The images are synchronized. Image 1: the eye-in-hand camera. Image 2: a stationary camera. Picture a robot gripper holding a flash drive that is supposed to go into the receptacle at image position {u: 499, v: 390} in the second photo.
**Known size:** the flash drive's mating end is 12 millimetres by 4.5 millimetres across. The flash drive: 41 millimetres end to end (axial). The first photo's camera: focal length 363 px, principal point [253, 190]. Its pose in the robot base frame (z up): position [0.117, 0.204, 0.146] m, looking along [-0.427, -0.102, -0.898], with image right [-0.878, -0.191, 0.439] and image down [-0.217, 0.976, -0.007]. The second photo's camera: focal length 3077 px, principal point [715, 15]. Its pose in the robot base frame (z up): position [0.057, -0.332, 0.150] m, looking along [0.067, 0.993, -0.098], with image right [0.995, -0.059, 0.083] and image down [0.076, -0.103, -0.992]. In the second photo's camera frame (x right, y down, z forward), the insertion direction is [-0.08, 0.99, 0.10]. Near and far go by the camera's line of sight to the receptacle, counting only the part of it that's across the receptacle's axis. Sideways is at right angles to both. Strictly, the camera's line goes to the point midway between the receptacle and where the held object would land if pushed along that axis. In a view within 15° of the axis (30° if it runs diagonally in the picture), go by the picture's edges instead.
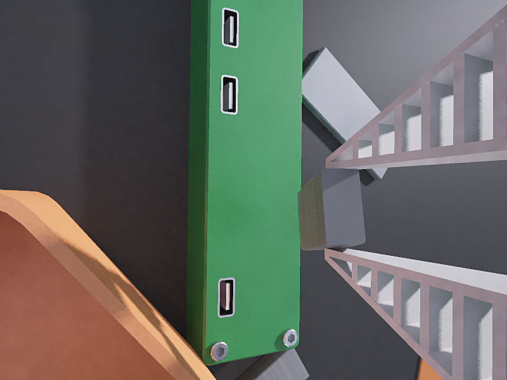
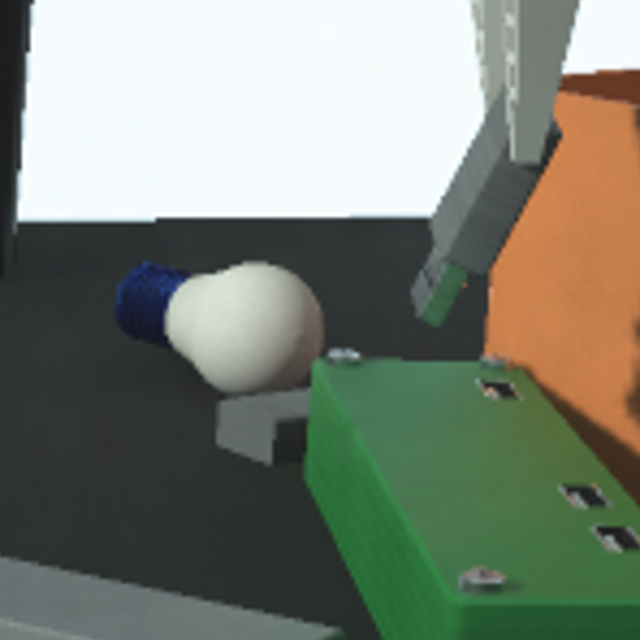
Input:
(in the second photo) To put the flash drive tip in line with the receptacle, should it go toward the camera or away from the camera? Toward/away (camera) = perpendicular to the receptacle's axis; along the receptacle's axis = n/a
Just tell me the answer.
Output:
Away
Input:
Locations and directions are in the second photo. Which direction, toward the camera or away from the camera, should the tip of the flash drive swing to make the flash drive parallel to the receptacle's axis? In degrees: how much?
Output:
Toward, 7 degrees
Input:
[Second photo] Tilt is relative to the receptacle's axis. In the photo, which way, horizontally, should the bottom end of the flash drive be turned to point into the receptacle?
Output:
Right
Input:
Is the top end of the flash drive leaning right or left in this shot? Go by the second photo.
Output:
Right.
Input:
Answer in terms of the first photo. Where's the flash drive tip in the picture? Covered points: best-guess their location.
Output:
[305, 224]
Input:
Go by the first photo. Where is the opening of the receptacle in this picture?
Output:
[226, 297]
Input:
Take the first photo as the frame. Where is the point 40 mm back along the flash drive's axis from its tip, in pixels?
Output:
[342, 206]
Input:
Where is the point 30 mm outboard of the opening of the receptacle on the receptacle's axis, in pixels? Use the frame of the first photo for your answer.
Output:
[265, 324]
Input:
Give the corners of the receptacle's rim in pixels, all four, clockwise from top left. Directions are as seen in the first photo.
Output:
[220, 280], [233, 279], [232, 314], [219, 316]
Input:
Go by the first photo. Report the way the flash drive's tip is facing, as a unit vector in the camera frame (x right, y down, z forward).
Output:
[-0.07, 0.20, 0.98]
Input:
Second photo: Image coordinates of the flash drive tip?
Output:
[424, 310]
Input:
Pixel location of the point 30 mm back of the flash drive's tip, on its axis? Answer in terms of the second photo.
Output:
[504, 162]
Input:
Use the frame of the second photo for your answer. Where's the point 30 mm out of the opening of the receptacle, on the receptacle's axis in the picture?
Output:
[511, 229]
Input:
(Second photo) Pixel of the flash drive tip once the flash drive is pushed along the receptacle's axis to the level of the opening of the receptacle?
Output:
[416, 424]
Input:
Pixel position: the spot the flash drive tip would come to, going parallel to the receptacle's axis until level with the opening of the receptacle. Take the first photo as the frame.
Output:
[275, 220]
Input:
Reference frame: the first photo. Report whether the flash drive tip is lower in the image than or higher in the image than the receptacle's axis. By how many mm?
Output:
Higher, 33.0 mm
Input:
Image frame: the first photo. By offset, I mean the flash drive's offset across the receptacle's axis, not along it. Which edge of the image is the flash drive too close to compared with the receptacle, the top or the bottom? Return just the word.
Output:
top
